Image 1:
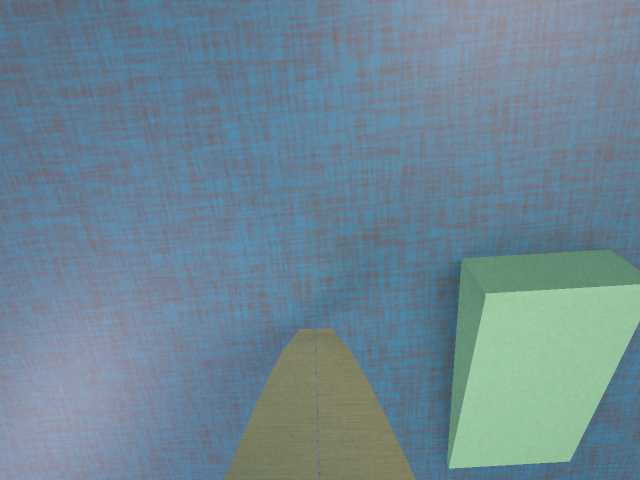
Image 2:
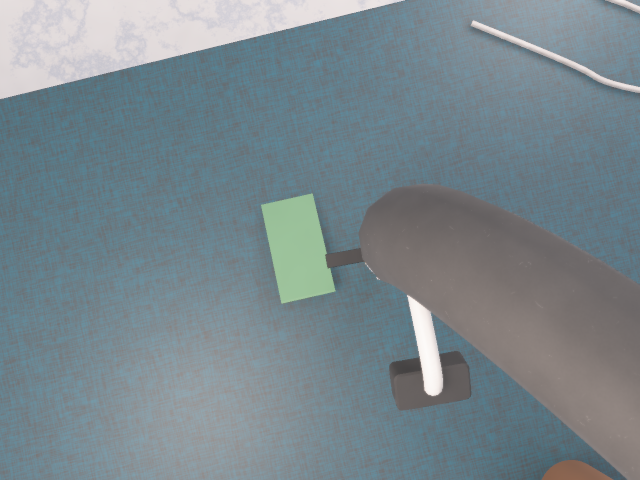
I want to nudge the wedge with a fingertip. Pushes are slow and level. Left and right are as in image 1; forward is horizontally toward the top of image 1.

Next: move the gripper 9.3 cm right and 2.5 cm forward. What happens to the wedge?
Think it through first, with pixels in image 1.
The push goes from (315, 336) to (579, 273).
In image 1, it goes mostly right.
The center of mass is at (533, 353).
The push's line passes above the center of mass.
Pushing right, above the center of mass, turns it clockwise.
Answer: It slides, and turns clockwise by about 45° (seen from above).
